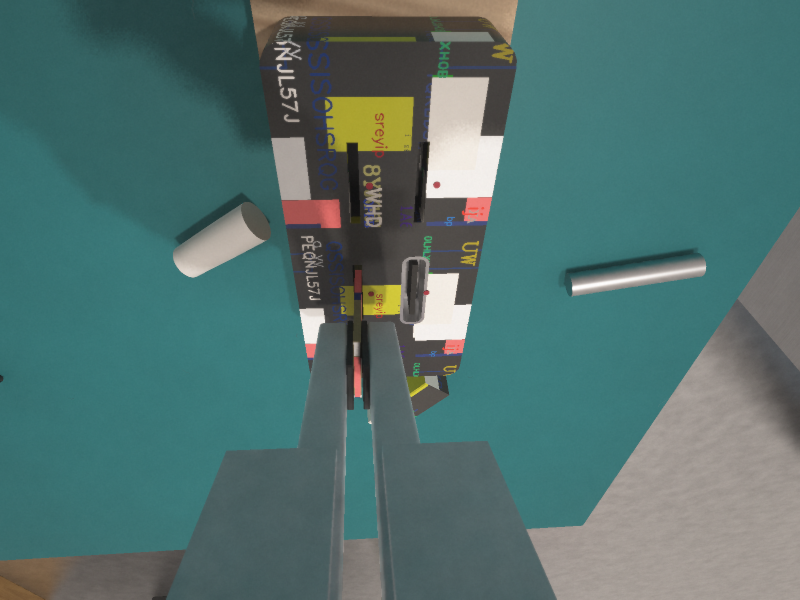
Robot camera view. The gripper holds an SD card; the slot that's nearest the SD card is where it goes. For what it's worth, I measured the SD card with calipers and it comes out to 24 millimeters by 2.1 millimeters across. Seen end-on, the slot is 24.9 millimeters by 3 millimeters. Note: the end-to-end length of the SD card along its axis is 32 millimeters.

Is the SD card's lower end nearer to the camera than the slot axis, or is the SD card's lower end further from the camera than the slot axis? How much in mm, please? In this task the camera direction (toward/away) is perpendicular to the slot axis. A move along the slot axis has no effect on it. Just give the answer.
further, 1.3 mm
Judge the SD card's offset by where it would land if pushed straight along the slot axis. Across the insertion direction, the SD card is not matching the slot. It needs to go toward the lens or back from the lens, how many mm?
Toward the lens, 1.3 mm.
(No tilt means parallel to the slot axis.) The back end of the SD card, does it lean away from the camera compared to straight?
No
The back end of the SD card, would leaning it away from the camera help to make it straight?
Yes
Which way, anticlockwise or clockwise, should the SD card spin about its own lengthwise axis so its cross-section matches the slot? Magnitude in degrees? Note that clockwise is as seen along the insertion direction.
anticlockwise, 1.2°
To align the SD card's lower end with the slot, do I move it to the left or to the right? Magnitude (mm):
left, 0.1 mm
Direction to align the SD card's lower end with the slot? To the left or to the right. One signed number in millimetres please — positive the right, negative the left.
-0.1
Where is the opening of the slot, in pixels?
x=358, y=293
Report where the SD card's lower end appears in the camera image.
x=358, y=298
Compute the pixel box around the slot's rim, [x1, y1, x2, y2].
[352, 264, 363, 319]
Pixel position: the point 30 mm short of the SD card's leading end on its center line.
x=357, y=366
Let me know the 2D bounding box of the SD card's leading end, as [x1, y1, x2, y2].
[354, 269, 361, 324]
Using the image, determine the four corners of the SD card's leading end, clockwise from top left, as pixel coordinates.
x=354, y=269, x=361, y=269, x=361, y=324, x=355, y=324
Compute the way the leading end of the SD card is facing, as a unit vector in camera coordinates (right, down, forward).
[-0.04, -0.65, 0.76]
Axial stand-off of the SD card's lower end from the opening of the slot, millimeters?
0.7 mm
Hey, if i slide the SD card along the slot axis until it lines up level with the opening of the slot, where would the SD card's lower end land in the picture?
x=358, y=296
